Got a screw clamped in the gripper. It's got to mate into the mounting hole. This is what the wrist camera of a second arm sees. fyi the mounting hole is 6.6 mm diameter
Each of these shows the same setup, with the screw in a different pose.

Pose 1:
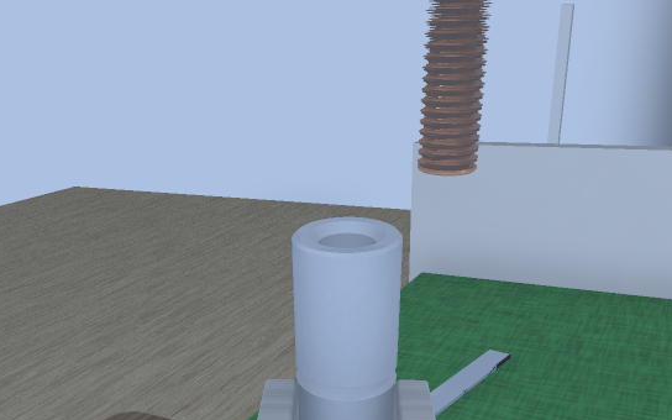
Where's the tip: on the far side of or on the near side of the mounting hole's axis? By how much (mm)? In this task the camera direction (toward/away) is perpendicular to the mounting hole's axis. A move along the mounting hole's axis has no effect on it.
4.8 mm to the near side
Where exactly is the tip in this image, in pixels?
(446, 169)
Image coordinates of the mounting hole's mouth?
(347, 233)
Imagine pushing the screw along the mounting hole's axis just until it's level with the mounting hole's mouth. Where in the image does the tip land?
(440, 251)
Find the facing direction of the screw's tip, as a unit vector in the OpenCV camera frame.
[0.02, 0.87, 0.49]
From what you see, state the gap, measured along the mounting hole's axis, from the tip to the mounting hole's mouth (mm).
8.6

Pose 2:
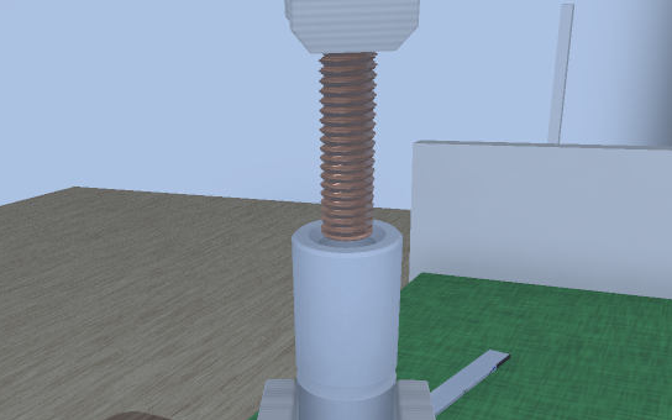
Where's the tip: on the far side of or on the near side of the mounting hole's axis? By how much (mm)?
0.0 mm
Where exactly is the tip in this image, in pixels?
(347, 232)
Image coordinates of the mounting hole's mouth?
(347, 233)
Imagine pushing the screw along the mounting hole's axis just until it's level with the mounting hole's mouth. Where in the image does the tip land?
(347, 233)
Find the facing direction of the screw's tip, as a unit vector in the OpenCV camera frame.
[0.03, 0.86, 0.51]
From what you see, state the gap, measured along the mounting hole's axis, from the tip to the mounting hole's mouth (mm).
0.1
